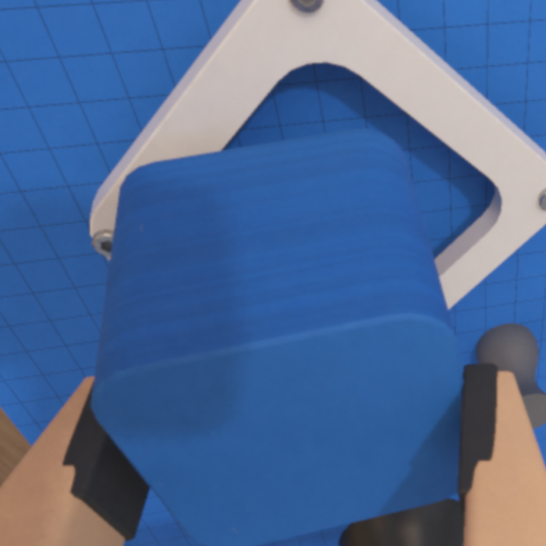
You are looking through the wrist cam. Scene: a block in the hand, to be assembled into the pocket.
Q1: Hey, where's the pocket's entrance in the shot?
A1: [341, 222]

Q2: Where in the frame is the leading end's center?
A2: [292, 254]

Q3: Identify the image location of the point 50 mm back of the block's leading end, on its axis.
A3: [311, 437]

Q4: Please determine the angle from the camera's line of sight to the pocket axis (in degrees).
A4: 37°

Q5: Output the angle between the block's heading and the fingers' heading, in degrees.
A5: 15°

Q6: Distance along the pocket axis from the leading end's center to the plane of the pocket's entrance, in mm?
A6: 4.3 mm

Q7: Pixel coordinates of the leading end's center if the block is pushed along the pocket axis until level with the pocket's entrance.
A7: [291, 242]

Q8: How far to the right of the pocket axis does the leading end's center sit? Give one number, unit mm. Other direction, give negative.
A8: -11.2

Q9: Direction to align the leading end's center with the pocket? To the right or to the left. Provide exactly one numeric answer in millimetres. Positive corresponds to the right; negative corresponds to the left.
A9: +11.2

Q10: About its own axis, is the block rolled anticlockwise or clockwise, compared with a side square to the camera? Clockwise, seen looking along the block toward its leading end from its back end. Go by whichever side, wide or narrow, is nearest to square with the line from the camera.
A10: anticlockwise

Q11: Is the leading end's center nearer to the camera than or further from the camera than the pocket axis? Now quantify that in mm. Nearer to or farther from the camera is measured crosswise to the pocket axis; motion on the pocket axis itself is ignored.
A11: further, 4.2 mm

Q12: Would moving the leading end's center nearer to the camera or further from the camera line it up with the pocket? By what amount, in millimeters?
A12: nearer, 4.2 mm
